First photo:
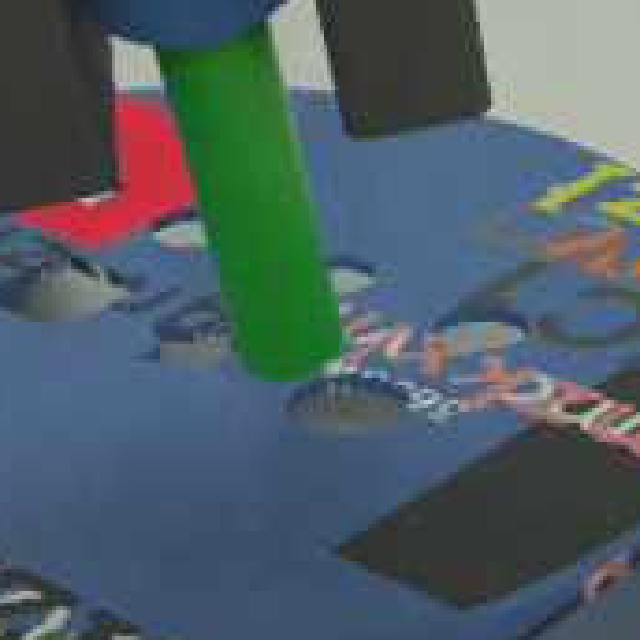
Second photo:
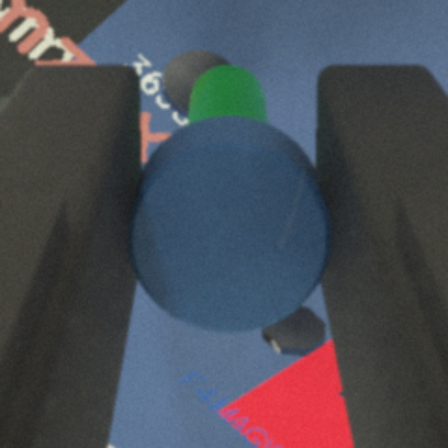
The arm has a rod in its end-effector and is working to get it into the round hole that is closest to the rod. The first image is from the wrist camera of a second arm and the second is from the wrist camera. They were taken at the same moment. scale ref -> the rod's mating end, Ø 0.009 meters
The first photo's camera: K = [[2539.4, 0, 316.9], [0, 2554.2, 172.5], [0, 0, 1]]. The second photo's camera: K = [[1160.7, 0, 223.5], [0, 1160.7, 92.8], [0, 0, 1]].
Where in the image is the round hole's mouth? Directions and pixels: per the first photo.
(347, 403)
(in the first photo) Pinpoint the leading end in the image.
(290, 343)
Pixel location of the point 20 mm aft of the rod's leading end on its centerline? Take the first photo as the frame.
(242, 155)
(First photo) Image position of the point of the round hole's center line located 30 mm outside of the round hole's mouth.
(331, 72)
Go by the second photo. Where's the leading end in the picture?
(227, 101)
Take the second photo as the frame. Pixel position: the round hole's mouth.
(201, 87)
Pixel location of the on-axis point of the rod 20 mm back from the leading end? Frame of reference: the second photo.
(228, 150)
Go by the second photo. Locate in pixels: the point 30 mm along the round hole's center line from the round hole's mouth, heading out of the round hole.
(152, 222)
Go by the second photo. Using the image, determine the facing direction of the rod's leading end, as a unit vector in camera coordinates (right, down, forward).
[0.00, -0.25, 0.97]
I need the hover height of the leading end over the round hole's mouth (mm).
7.3
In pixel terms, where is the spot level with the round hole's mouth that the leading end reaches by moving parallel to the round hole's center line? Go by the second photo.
(236, 73)
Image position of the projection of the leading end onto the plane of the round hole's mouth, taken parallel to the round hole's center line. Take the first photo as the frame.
(295, 420)
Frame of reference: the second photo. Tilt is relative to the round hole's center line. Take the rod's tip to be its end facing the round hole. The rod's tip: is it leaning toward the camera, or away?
away
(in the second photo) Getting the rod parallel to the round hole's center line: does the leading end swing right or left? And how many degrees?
4.1° right
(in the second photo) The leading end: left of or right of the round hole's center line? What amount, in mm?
3.7 mm right
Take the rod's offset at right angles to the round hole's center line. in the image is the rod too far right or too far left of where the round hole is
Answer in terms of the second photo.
too far right
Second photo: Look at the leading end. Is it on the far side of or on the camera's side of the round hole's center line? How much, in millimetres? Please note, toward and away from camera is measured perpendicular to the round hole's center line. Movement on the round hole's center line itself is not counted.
3.5 mm to the camera's side
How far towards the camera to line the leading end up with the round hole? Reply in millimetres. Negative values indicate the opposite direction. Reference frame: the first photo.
-2.4
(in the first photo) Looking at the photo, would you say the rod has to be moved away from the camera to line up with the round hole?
Yes
